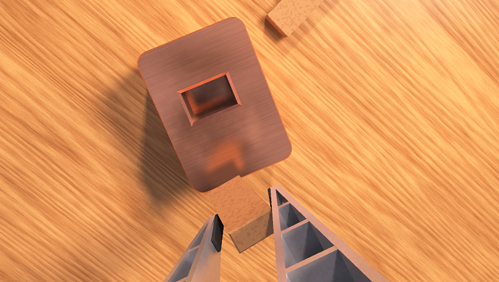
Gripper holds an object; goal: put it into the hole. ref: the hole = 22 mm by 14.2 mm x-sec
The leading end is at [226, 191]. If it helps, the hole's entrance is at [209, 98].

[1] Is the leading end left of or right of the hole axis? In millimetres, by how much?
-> right, 7 mm
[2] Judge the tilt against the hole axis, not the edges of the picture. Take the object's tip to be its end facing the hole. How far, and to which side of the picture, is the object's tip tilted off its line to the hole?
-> 6.8° to the left
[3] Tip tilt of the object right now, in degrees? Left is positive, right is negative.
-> +6.8°
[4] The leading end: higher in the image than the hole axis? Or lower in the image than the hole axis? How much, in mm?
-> lower, 39 mm
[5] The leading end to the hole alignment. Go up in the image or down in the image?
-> up
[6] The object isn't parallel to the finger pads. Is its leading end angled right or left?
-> left
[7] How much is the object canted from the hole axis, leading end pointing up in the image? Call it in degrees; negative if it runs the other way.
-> -2.5
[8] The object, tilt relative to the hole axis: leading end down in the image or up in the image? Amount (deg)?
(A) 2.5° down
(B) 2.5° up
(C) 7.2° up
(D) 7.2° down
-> A
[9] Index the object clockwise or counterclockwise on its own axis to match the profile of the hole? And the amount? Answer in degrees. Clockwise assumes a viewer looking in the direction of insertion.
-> clockwise, 5.3°
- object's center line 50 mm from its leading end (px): [254, 228]
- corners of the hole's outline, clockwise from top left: [180, 93], [226, 74], [238, 103], [193, 122]
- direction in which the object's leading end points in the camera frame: [-0.22, -0.12, 0.97]
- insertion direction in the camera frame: [-0.11, -0.17, 0.98]
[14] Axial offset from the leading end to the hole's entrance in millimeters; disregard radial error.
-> Can't tell exactly when looking along the axis: roughly 12 to 33 mm. A look from the side would help.
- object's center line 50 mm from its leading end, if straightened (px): [235, 236]
